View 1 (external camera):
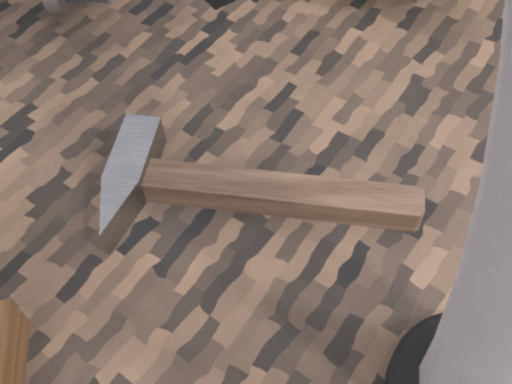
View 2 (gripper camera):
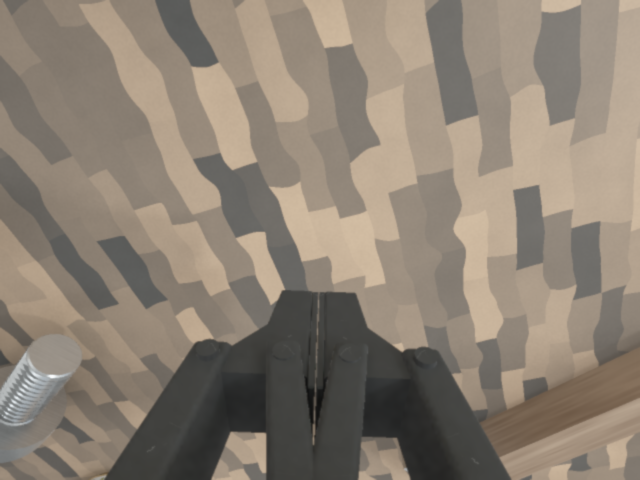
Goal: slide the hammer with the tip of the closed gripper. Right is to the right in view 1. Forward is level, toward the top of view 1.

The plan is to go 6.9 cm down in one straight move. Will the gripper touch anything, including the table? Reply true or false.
true
